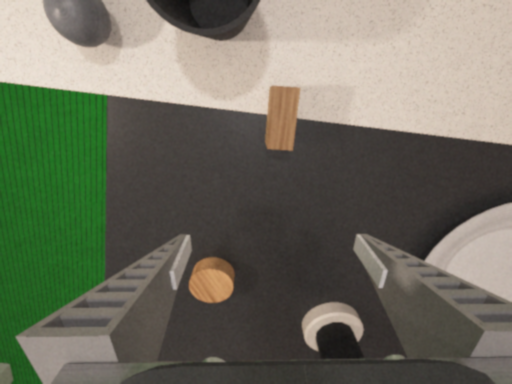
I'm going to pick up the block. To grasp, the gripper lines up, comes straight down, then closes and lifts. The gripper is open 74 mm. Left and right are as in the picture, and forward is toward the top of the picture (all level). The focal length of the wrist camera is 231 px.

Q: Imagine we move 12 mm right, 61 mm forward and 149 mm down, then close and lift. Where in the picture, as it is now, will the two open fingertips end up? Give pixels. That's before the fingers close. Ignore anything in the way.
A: [235, 95] and [313, 95]

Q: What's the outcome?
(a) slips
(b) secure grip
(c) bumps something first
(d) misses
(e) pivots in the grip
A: b
